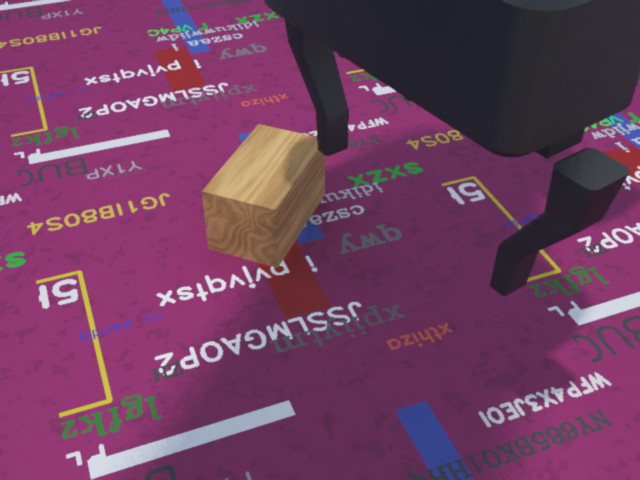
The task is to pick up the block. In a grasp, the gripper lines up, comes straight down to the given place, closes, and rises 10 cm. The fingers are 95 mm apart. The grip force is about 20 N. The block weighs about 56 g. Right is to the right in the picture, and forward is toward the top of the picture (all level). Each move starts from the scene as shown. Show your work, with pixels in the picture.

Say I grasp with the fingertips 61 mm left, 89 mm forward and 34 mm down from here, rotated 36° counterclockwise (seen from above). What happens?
Open fingertips: [182, 134] and [358, 170]
Their height above the table: 43 mm
Way in: clear.
Between the pads: nothing. They close 6 mm short of it.
Answer: The fingers miss it, and close on air.

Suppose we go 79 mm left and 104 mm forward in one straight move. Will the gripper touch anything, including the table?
Path of the gripper's tip: [411, 209] to [231, 75]
Height above the table: 77 mm to 77 mm
Nothing is in the way.
Answer: No

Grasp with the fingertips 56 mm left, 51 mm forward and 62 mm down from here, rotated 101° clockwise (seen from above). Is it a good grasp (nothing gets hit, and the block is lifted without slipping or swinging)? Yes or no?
Open fingertips: [182, 270] and [362, 218]
Their height above the table: 14 mm
Way in: clear.
The fingers overlap it by 23 mm from their tips.
They meet a corner or a slope.
That's too steep for friction to hold.
Answer: No
